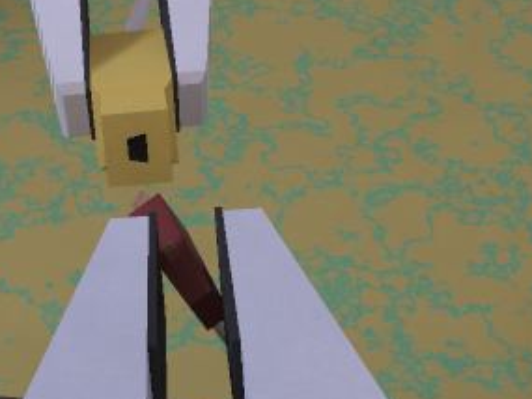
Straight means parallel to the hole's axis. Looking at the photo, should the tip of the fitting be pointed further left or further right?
It should be pointed further right.

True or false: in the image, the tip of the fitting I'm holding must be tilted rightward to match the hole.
True

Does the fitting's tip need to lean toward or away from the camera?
It needs to lean toward the camera.

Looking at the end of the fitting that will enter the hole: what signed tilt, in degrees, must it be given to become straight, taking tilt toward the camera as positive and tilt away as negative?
2°

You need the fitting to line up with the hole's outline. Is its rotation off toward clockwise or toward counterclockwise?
It's off toward counterclockwise.
